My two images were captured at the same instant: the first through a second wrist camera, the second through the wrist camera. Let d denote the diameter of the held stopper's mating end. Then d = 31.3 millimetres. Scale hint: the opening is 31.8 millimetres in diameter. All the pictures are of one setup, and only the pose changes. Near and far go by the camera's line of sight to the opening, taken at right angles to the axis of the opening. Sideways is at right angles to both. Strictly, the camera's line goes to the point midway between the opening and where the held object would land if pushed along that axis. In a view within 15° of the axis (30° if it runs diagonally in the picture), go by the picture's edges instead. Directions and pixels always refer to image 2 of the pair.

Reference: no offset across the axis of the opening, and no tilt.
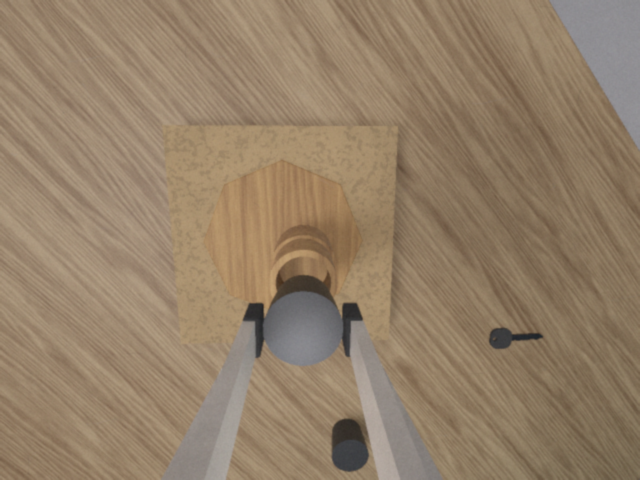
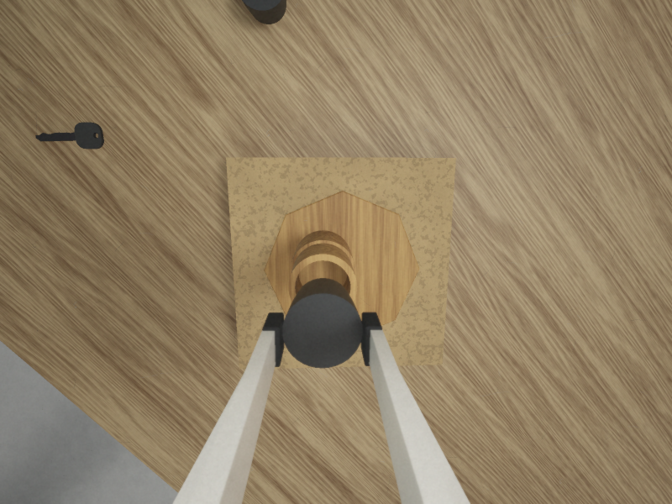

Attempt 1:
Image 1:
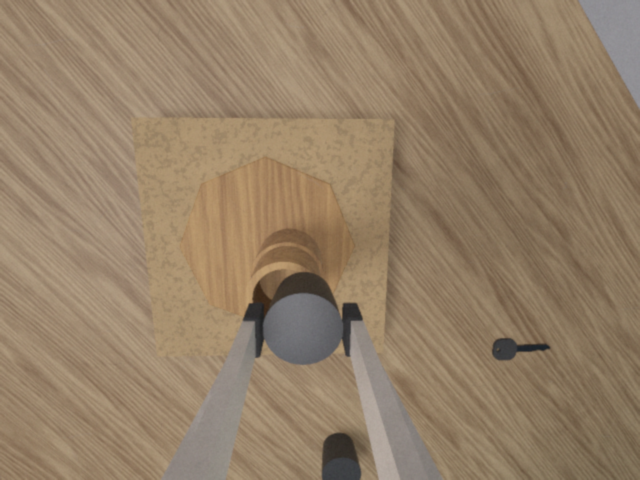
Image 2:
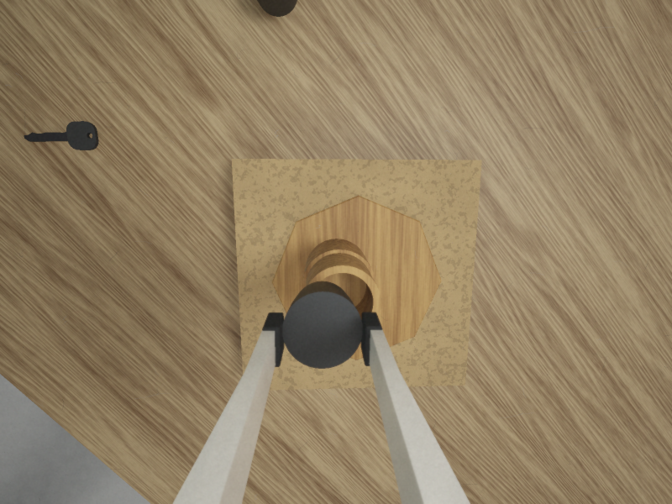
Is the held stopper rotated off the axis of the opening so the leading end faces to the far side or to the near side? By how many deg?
3° to the far side
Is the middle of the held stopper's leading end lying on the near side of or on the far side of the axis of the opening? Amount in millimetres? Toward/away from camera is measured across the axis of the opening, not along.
1 mm to the far side
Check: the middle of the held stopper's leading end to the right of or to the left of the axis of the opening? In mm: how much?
10 mm left
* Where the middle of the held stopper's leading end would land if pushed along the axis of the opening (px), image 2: (322, 306)

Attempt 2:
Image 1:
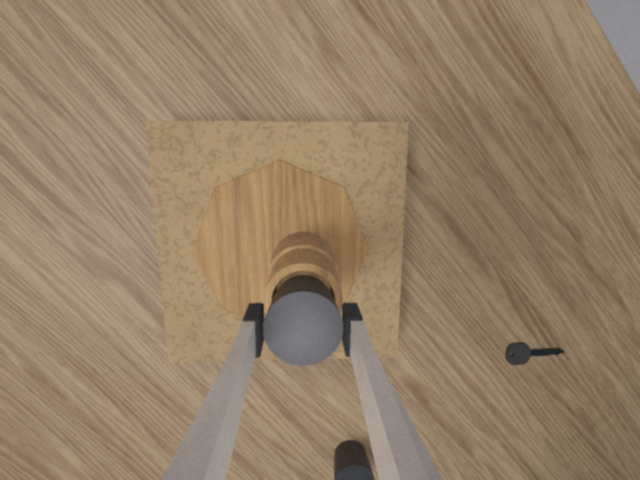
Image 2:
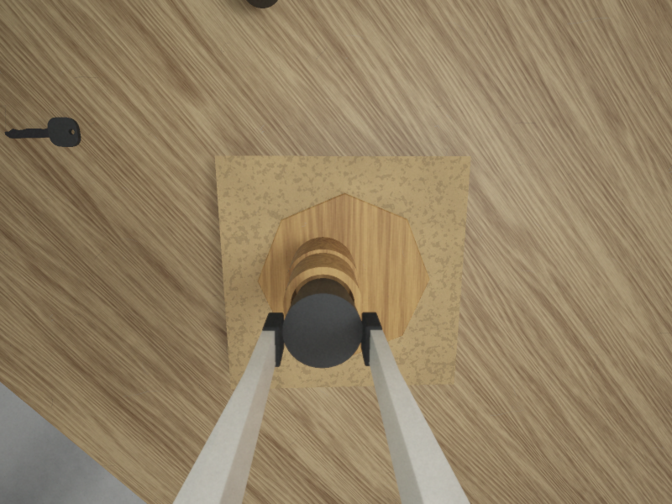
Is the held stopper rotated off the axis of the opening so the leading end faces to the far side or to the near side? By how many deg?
0°
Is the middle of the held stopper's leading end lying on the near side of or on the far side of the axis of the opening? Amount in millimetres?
0 mm
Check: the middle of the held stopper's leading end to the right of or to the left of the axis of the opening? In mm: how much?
0 mm
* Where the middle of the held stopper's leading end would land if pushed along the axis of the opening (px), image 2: (322, 305)

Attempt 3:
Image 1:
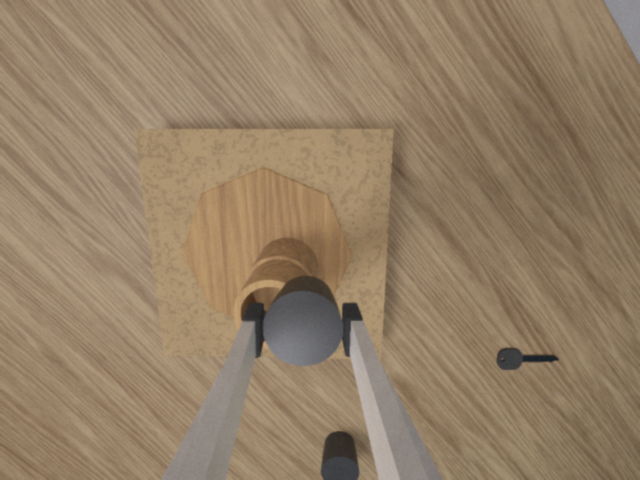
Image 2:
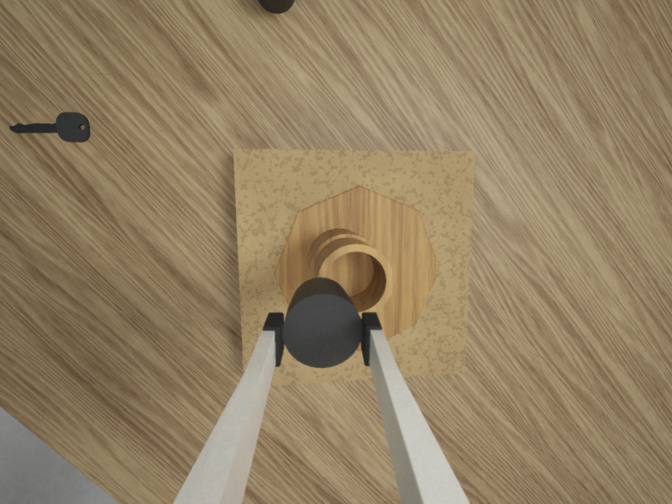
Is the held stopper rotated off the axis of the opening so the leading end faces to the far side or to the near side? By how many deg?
4° to the near side
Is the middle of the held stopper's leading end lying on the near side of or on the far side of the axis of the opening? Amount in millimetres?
1 mm to the far side
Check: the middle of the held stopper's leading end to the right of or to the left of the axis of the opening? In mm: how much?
21 mm left
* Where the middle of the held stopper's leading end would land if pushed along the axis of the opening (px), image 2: (319, 302)

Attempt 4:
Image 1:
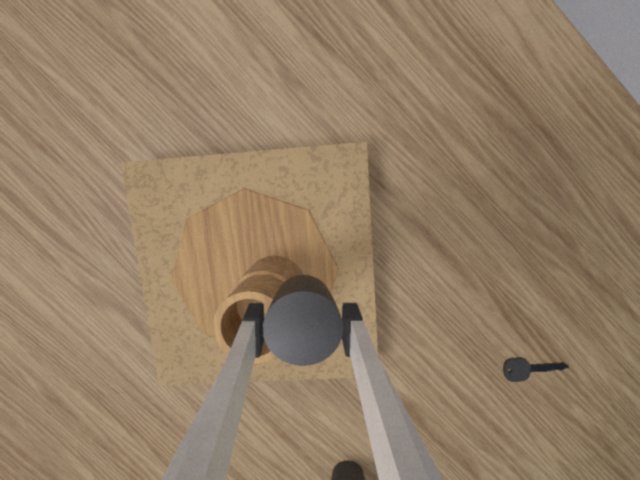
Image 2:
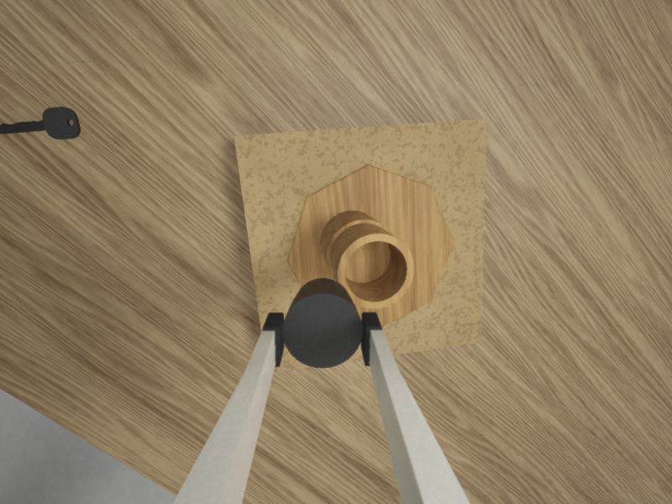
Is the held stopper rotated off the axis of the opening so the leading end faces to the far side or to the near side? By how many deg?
4° to the far side
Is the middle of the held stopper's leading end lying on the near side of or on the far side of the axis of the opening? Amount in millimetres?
2 mm to the far side
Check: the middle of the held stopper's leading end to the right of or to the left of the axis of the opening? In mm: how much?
31 mm left
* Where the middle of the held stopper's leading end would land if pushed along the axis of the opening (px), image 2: (322, 303)

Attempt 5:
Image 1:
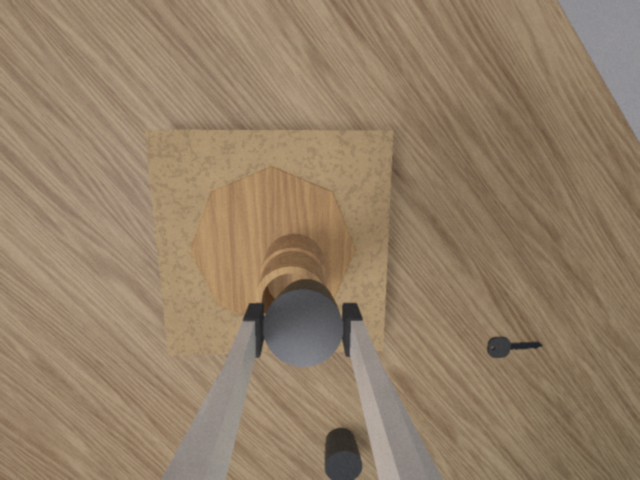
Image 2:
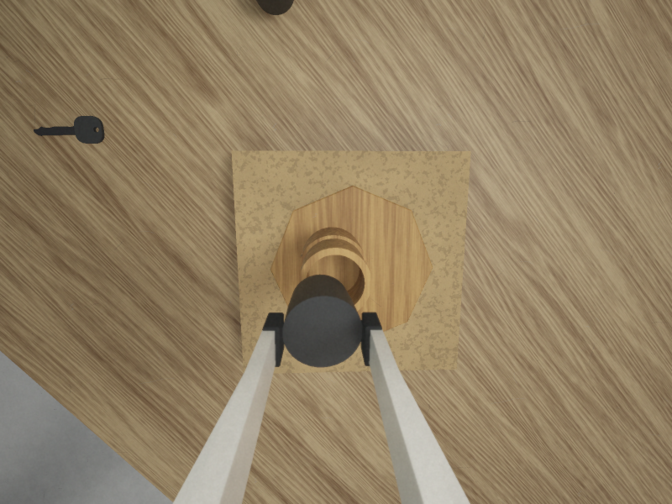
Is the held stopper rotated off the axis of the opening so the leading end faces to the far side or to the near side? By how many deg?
7° to the near side
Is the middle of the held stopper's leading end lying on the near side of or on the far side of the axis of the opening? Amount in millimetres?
4 mm to the far side
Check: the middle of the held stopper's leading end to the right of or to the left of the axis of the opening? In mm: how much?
8 mm left
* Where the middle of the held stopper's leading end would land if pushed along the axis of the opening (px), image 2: (320, 291)
